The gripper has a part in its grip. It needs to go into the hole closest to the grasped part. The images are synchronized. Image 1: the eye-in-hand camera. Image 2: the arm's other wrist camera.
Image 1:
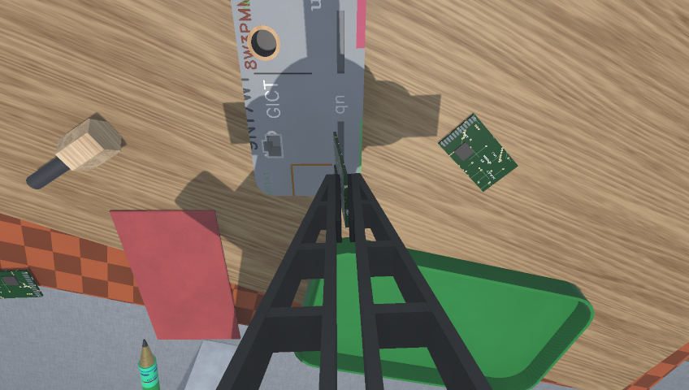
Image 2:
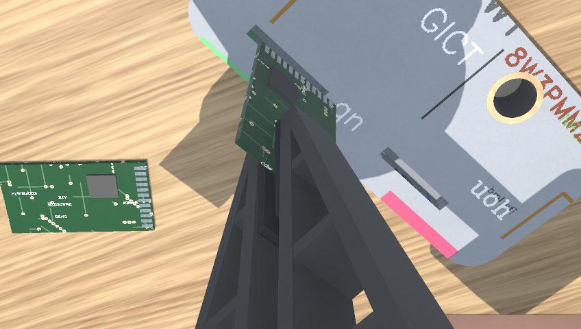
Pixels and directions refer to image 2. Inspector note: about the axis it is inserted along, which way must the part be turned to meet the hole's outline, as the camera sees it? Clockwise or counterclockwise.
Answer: clockwise
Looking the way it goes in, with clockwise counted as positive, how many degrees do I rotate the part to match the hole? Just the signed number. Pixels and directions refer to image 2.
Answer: +2
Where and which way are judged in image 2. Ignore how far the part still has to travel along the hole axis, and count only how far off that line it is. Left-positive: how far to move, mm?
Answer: 2.3 mm
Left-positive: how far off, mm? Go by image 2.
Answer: -2.3 mm
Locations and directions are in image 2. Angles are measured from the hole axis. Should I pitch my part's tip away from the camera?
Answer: Yes.
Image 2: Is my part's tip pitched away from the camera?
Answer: No.
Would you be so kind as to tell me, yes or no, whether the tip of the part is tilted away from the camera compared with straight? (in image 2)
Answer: No
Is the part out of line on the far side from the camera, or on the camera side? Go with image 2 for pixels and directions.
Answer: On the camera side, 1.9 mm.
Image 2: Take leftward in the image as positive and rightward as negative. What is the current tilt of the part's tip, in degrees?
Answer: -5°
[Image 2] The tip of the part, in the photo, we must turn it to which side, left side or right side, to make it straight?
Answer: left
